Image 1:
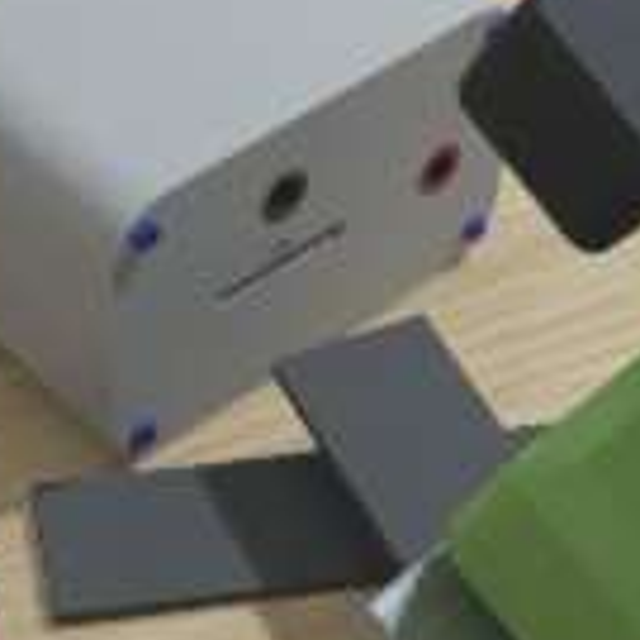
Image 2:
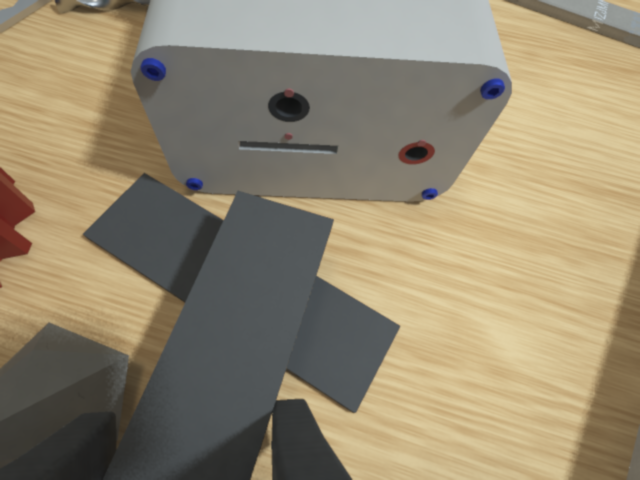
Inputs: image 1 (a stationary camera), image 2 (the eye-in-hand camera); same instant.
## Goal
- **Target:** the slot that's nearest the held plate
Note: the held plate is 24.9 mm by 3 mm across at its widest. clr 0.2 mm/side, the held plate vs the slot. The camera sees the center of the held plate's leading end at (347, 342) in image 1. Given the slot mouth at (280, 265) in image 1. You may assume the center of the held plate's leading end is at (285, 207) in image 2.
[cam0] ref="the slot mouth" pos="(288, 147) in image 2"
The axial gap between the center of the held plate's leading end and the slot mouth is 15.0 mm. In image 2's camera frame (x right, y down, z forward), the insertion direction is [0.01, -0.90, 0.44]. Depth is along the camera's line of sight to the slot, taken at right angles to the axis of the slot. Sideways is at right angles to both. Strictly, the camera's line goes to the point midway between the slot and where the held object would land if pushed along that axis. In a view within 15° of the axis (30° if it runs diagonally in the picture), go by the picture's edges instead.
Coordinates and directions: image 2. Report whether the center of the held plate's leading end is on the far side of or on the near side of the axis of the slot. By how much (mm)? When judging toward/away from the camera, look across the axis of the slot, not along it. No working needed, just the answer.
4.4 mm to the far side
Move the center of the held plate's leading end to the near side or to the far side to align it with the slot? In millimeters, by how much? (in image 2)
4.4 mm to the near side
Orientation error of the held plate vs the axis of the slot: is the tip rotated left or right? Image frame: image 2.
Right
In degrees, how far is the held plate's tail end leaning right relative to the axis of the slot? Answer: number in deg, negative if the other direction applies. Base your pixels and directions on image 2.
-17
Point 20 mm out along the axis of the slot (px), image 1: (373, 339)
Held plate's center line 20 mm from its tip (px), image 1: (409, 435)
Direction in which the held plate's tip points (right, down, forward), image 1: [-0.44, -0.65, 0.62]
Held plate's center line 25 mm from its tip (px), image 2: (249, 300)
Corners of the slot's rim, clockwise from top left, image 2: (237, 140), (338, 145), (336, 153), (239, 149)
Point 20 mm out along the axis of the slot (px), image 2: (285, 216)
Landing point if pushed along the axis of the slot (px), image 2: (287, 158)
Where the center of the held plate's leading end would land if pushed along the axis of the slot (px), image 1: (279, 286)
